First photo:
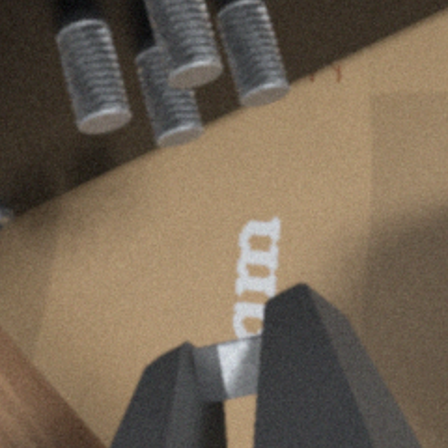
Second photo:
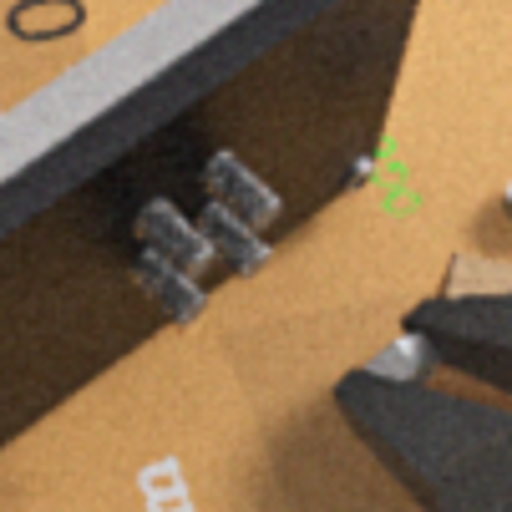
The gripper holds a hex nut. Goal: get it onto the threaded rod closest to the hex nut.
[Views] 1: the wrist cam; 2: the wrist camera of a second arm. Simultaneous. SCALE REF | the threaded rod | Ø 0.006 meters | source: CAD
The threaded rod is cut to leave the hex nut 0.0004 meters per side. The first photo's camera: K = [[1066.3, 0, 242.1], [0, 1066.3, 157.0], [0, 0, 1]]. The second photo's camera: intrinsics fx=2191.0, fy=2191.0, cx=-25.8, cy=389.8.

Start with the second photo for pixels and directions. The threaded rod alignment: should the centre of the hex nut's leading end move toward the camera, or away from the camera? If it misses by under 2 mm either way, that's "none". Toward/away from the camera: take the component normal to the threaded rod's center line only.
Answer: none
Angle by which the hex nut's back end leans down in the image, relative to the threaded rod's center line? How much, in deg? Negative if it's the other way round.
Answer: 8
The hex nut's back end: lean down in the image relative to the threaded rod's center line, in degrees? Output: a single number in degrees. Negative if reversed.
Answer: 8
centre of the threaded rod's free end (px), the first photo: (195, 76)
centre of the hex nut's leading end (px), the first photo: (248, 336)
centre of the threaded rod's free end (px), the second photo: (266, 217)
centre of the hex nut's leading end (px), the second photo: (386, 357)
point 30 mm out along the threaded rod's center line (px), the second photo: (417, 366)
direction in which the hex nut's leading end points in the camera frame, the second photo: [-0.54, -0.78, 0.32]
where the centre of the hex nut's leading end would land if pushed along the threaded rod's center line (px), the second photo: (255, 227)
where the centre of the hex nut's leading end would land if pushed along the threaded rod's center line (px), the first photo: (180, 85)
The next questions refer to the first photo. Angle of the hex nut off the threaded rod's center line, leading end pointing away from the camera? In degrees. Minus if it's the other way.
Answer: -7
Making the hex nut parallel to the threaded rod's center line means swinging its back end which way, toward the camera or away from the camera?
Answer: toward
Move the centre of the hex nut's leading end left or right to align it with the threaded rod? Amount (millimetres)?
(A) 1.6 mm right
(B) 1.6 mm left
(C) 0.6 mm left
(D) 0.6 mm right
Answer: A
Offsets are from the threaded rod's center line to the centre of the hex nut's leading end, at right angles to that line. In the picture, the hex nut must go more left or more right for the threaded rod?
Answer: More right
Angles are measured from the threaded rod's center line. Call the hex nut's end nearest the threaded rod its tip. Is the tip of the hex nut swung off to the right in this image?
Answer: Yes.
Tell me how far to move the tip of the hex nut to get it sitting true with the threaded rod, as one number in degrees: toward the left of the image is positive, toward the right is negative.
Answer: 4°
